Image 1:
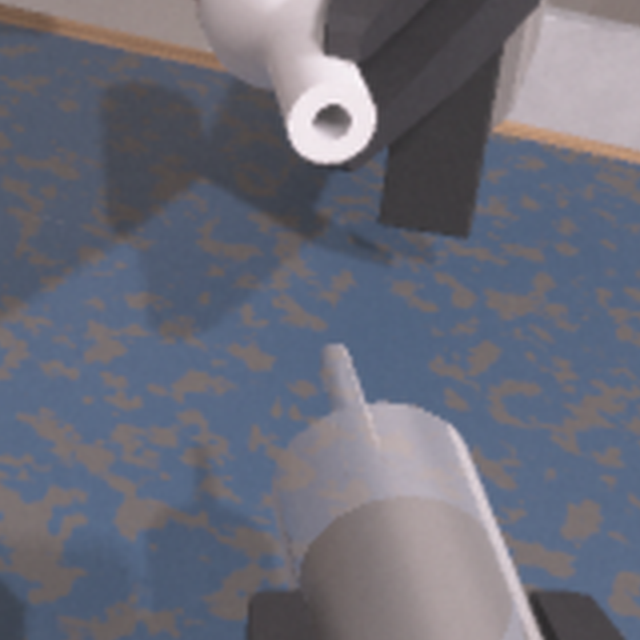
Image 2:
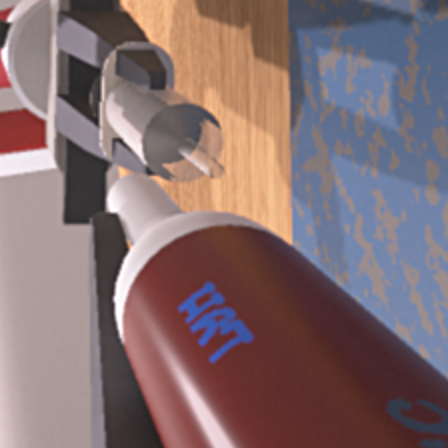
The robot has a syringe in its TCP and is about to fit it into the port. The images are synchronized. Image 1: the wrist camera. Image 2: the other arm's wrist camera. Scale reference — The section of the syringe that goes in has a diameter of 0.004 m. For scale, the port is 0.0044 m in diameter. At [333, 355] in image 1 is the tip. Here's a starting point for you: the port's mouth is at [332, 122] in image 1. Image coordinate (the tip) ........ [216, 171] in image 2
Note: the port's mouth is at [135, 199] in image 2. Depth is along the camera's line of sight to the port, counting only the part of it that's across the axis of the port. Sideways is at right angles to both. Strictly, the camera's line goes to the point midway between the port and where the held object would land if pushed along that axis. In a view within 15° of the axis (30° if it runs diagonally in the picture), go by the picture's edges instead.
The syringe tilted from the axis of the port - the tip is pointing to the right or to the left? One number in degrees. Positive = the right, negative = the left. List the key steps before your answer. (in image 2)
Tip at [216, 171]
50 mm back along its center line: [154, 120]
If it were straight, that would be at [154, 120]
The difference has a component of 0.0 px to the right
At about 3.68 px/mm, that's 0.0 / 3.68 = 0.0 mm
Its tail end leans asin(0.0 / 50) = 0° that way
So: 0
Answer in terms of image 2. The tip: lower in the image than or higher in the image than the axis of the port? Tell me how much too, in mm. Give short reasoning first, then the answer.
Tip at [216, 171], port at [135, 199]
Gap along the axis ≈ 16.9 mm
Pushed straight in, it lands at [248, 197]
Its miss has a component of 1.4 px toward the top of the picture
Scale that way ≈ 5.36 px/mm
Offset = 1.4 / 5.36 = 0.3 mm
So: 0.3 mm higher
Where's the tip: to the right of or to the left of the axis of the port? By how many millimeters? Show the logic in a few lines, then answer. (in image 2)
Tip at [216, 171], port at [135, 199]
Gap along the axis ≈ 16.9 mm
Pushed straight in, it lands at [248, 197]
Its miss has a component of 113.1 px to the right
Scale that way ≈ 5.59 px/mm
Offset = 113.1 / 5.59 = 20.2 mm
So: 20.2 mm right
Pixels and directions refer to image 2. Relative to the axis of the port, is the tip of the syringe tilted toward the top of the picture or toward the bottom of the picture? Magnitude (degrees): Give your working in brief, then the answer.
Tip at [216, 171]
50 mm back along its center line: [154, 120]
If it were straight, that would be at [154, 120]
The difference has a component of 0.2 px toward the top of the picture
At about 3.61 px/mm, that's 0.2 / 3.61 = 0.1 mm
Its tail end leans asin(0.1 / 50) = 0° that way
So: 0°
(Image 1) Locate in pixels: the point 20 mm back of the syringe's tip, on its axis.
[364, 462]
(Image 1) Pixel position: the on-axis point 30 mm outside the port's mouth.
[380, 246]
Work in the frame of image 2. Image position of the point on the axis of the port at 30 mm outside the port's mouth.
[104, 156]
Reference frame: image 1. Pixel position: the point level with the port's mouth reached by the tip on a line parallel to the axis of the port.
[311, 281]
